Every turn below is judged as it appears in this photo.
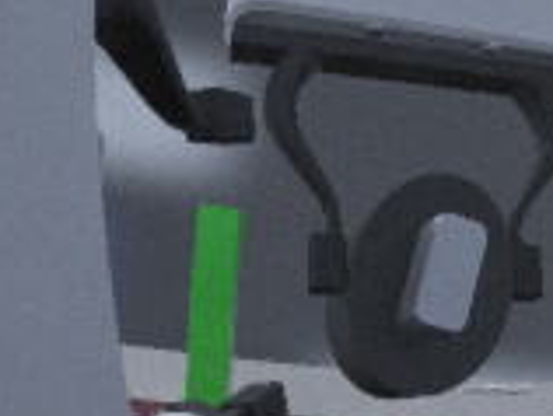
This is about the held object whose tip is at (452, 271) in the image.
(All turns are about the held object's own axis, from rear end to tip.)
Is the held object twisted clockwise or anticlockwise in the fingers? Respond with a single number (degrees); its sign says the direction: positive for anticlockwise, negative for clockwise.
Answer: -17
